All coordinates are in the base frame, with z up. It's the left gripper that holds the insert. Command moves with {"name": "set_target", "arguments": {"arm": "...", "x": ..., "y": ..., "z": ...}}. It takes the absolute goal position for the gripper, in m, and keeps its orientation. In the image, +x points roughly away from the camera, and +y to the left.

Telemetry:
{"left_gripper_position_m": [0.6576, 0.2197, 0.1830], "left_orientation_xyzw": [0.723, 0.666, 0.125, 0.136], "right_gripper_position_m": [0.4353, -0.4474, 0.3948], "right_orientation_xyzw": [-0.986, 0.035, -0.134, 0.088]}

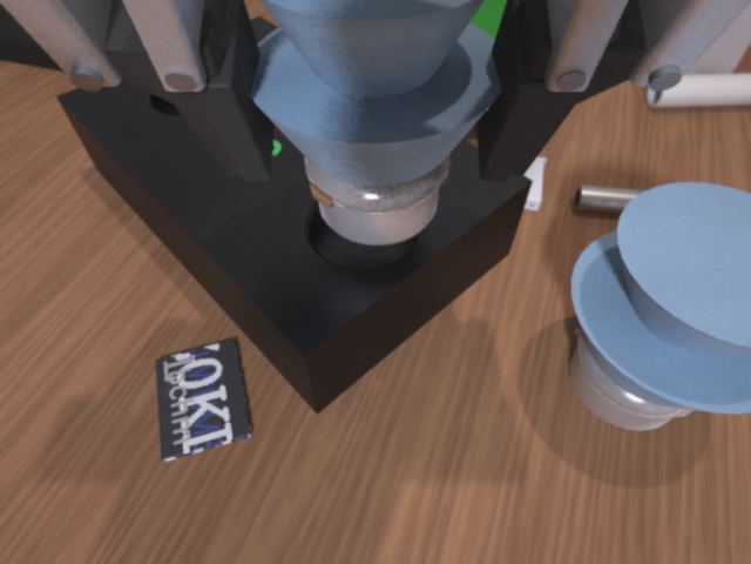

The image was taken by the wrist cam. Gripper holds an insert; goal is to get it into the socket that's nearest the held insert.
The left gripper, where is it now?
[0.6576, 0.2197, 0.1830]
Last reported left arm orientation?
[0.723, 0.666, 0.125, 0.136]
